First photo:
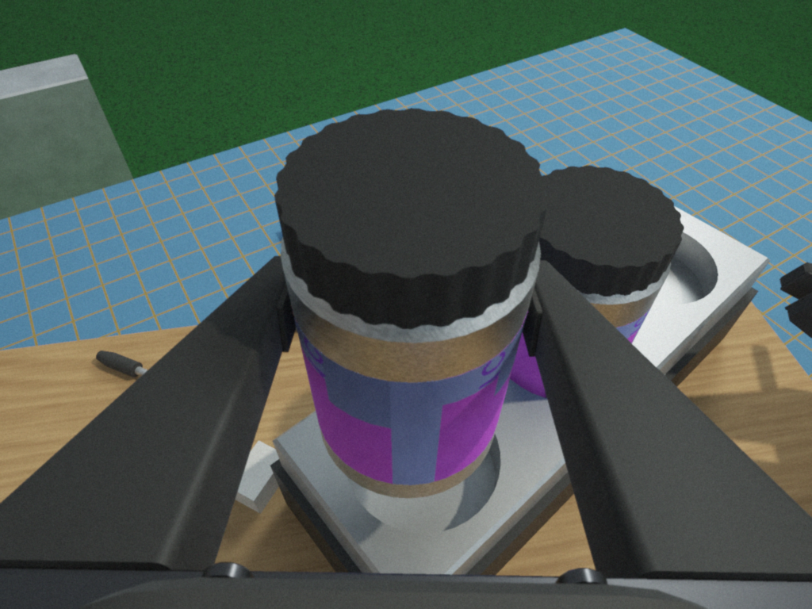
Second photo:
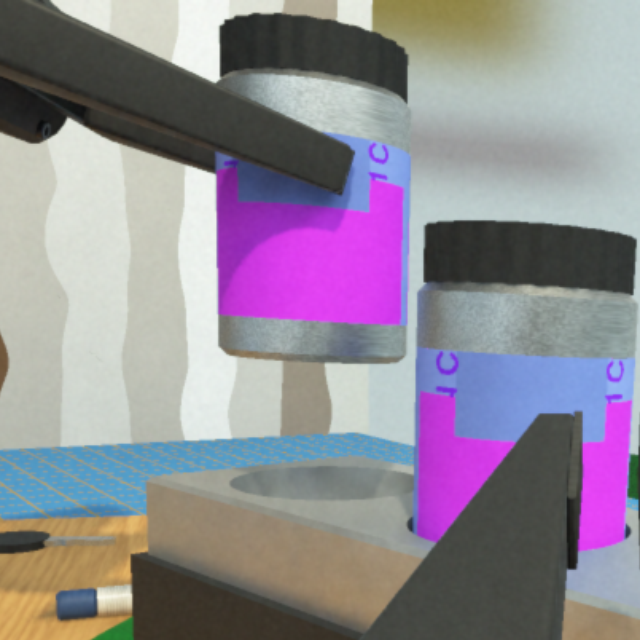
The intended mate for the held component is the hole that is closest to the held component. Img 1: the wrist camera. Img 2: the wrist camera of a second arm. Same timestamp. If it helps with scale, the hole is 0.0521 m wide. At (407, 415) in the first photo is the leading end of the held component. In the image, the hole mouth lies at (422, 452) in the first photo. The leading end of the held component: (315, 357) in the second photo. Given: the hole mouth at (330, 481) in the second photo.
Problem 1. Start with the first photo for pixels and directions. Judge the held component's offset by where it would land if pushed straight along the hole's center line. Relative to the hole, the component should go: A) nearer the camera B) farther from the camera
B

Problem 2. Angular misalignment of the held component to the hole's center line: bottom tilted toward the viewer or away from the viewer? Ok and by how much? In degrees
0 deg
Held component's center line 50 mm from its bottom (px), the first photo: (409, 298)
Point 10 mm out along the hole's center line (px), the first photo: (423, 439)
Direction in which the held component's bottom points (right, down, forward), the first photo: [-0.01, 0.66, 0.75]
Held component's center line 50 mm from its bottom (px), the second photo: (316, 169)
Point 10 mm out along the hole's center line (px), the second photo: (331, 446)
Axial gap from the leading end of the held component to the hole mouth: 33.7 mm
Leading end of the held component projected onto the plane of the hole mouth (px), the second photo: (315, 478)
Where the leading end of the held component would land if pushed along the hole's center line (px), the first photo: (407, 465)

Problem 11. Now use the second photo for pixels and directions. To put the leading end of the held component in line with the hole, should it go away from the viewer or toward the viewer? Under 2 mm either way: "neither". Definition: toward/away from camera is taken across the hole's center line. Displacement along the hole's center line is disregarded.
Toward

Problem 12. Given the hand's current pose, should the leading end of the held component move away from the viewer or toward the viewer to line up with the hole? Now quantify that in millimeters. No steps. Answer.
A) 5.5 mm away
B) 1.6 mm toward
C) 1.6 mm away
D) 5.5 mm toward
D
